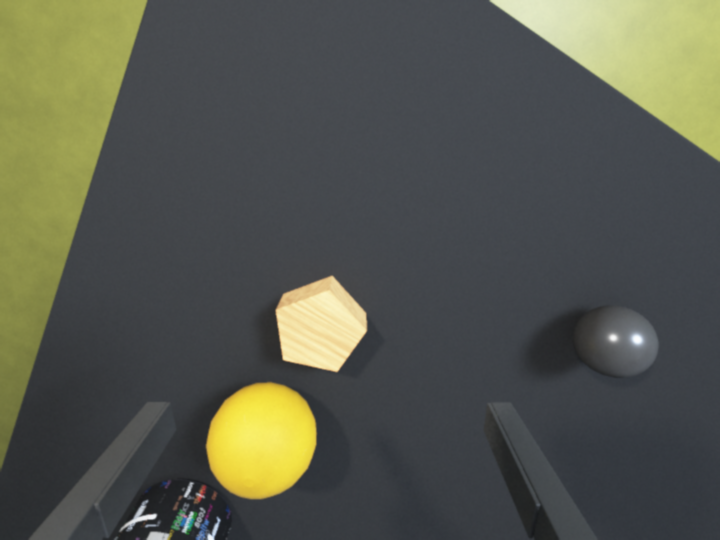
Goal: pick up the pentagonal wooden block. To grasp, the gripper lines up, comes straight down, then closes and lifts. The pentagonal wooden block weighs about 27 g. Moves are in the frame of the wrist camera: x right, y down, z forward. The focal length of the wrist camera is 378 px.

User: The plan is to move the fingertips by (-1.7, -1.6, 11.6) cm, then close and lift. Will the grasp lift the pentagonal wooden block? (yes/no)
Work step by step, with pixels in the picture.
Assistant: Open fingertips: (239, 315) and (392, 315)
Their height above the table: 1.6 cm
Way in: clear.
The fingers overlap it by 0.7 cm from their tips.
Width at the pads: 4.7 cm
Once gripped, the pads press on it about 20° from head-on.
Weight: about 27 g
Center of mass: (320, 324), 0.8 cm horizontally from the middle of where it's gripped
The pads can hold that.
Answer: yes

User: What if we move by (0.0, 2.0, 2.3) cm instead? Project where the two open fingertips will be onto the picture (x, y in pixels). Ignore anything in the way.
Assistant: (205, 446) and (464, 446)

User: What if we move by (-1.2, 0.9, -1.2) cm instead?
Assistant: (104, 467) and (454, 467)
